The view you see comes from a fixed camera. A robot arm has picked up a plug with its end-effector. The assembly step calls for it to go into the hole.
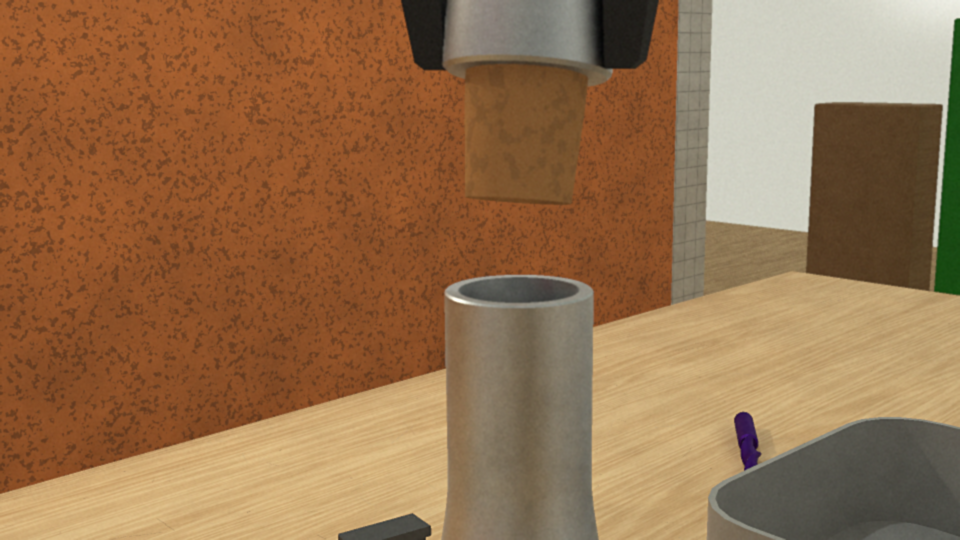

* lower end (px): (518, 200)
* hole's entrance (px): (518, 289)
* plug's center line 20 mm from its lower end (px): (524, 111)
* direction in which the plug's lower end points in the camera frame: [-0.07, 1.00, 0.02]
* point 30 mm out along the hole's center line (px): (518, 158)
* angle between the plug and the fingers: 10.9°
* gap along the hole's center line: 20.5 mm
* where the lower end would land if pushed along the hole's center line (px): (518, 289)
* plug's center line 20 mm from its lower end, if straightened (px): (517, 111)
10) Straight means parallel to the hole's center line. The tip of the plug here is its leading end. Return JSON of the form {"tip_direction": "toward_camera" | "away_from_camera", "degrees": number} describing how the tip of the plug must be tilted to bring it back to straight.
{"tip_direction": "away_from_camera", "degrees": 10.1}
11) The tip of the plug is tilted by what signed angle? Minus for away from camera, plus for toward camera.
+10.1°
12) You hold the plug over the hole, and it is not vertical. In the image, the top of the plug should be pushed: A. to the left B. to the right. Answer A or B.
A
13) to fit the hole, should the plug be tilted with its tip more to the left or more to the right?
right
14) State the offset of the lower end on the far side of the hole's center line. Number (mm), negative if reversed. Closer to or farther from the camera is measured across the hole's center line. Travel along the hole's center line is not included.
-0.1
